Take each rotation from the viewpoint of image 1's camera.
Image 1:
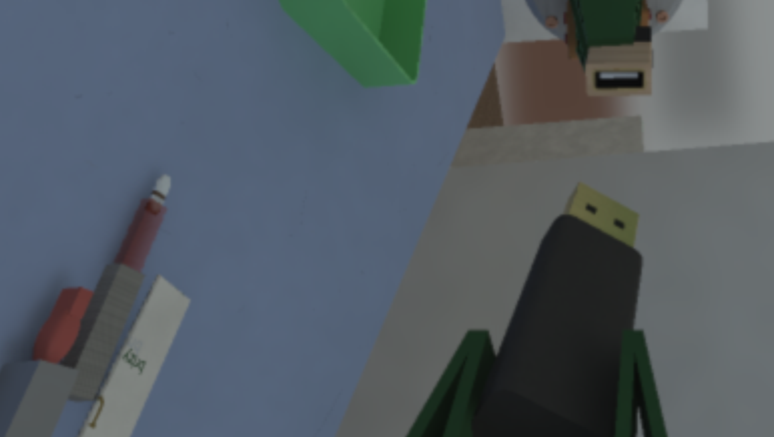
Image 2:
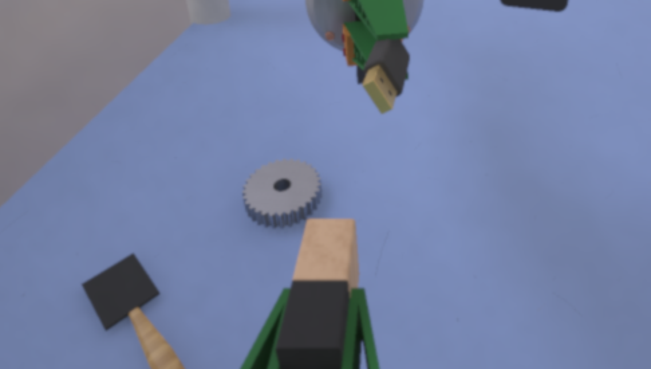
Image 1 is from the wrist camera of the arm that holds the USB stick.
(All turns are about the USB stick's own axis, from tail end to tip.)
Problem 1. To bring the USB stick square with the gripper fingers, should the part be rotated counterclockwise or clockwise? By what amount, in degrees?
counterclockwise, 31°

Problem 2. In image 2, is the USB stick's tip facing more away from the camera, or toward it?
toward

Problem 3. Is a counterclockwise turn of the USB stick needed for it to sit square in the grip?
yes
